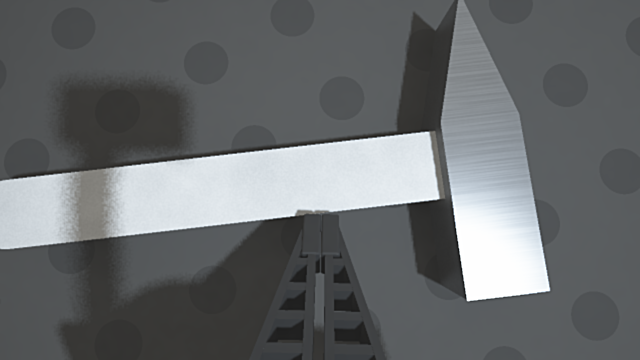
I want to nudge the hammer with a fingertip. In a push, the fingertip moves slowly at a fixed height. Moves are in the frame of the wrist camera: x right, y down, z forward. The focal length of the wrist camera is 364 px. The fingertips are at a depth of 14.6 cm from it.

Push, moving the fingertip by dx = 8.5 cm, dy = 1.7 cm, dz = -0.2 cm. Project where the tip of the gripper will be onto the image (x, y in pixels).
(536, 267)

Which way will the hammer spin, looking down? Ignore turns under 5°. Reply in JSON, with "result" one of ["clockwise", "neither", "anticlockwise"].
{"result": "anticlockwise"}

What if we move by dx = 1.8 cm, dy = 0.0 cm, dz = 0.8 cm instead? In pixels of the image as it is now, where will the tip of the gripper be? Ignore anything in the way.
(363, 221)

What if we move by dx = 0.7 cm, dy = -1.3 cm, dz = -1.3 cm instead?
(339, 194)

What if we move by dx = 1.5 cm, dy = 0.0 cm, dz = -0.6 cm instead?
(360, 226)

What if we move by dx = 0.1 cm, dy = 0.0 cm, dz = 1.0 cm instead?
(323, 221)

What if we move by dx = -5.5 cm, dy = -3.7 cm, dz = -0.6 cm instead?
(176, 130)
